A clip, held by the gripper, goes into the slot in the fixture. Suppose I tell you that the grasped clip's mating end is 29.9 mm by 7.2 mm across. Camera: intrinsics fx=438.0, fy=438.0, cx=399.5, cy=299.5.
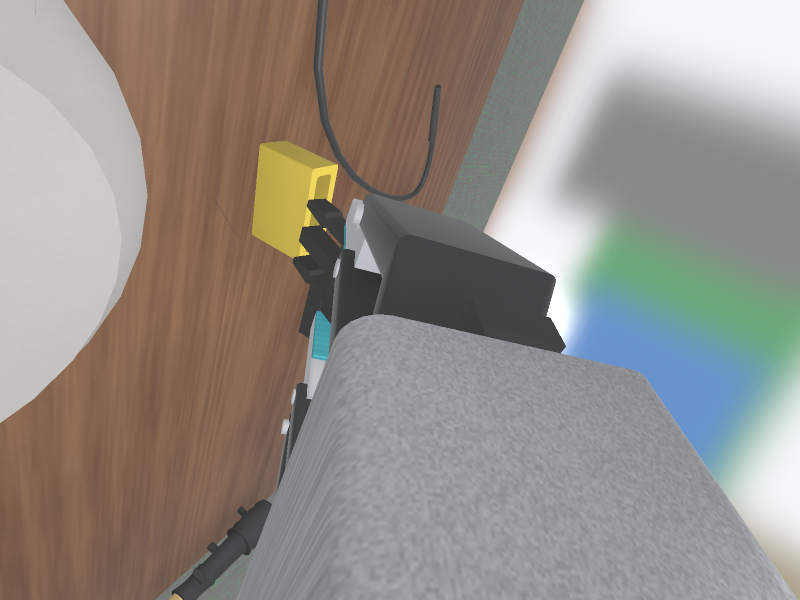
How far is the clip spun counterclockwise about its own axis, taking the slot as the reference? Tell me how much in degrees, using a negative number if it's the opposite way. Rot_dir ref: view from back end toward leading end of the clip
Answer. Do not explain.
+1

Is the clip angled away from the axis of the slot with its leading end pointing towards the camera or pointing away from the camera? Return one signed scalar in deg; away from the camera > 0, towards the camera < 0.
+12

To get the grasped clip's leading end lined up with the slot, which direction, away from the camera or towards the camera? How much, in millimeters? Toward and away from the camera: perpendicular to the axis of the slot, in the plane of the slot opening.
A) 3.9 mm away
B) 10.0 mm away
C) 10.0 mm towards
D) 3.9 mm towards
B

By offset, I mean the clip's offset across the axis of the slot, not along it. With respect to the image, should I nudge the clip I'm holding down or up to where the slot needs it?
up

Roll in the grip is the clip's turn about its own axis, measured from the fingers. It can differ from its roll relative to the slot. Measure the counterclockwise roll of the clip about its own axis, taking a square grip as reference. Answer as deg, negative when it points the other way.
+1

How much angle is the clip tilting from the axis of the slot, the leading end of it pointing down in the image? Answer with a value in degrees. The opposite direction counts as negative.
-16

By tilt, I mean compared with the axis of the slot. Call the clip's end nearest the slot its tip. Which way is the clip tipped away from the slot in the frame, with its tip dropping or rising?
rising
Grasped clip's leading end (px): (308, 232)
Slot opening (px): (317, 214)
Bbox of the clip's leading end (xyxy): [292, 198, 326, 263]
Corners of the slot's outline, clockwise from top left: (317, 176), (331, 173), (318, 247), (304, 253)
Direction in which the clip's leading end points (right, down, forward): [-0.60, -0.66, 0.46]
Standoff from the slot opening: 6.3 mm
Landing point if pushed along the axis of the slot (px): (295, 224)
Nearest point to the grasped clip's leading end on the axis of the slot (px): (330, 221)
